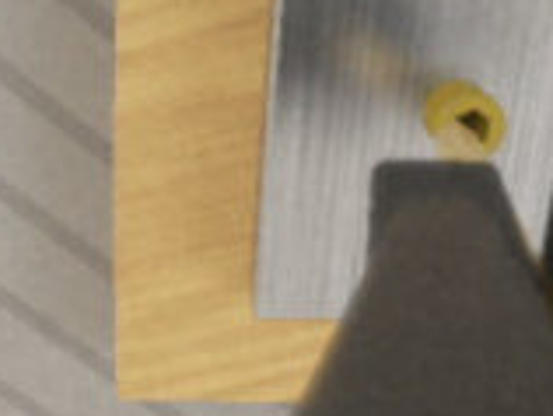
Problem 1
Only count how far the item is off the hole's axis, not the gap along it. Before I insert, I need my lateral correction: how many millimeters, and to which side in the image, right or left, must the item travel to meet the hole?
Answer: 3.8 mm, right
